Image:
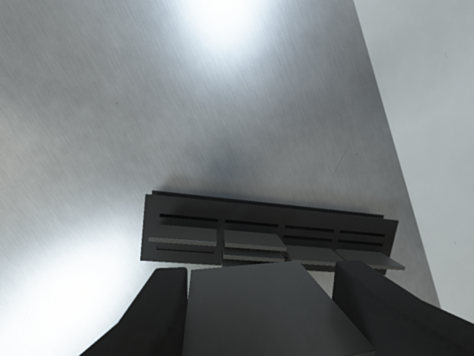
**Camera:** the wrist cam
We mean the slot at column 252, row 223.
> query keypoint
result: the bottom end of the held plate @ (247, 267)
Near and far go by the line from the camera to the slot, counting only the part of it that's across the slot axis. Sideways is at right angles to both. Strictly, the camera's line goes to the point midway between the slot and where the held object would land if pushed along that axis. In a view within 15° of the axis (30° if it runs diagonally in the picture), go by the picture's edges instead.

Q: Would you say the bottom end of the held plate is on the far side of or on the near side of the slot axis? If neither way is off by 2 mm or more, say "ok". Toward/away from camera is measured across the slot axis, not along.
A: near side
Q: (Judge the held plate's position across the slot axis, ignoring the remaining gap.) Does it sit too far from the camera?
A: No.
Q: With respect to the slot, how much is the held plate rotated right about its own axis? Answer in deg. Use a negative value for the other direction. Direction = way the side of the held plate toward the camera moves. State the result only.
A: -6.0
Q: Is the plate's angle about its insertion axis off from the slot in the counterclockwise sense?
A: Yes.
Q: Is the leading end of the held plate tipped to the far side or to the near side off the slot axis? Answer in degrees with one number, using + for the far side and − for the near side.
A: -2.1
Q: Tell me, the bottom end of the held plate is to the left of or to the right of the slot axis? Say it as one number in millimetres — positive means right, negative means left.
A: -12.3
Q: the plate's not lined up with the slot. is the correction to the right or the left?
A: to the right
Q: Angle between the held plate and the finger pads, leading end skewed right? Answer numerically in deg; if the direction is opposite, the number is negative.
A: -4.0
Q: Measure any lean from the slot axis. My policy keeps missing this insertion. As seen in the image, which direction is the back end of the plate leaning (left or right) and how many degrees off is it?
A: Right, 3.4 degrees
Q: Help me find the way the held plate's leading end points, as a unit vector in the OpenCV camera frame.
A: [-0.17, -0.13, 0.98]
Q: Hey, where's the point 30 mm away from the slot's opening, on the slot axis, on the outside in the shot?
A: (261, 240)
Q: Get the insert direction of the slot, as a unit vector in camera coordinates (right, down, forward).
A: [-0.11, -0.12, 0.99]
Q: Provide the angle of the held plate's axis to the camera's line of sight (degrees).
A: 38.2 degrees
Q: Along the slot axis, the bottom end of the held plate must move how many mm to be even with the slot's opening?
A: 73.0 mm
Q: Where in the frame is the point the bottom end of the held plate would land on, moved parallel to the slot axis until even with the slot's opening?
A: (231, 212)
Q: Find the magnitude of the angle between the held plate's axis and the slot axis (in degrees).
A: 4.0 degrees
